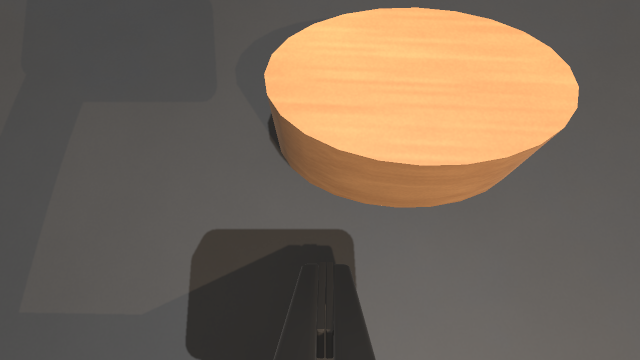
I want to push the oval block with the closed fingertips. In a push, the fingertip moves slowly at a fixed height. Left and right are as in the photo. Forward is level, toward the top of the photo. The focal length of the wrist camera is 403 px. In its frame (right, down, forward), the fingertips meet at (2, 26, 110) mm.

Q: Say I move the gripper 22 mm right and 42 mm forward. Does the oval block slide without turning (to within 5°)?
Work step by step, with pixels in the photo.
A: The push goes from (325, 274) to (398, 134).
In the photo, it goes mostly up.
The center of mass is at (406, 114). Projected to the push's height, it's at (400, 130).
The push's line passes through the center of mass.
Pushing up, through the center of mass, slides it with almost no turn.
Answer: Yes.

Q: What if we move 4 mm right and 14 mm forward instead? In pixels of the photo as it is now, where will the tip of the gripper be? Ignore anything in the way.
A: (339, 224)

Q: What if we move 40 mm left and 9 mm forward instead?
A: (184, 243)

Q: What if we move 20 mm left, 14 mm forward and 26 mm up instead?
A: (236, 194)

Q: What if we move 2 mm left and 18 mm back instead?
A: (318, 346)
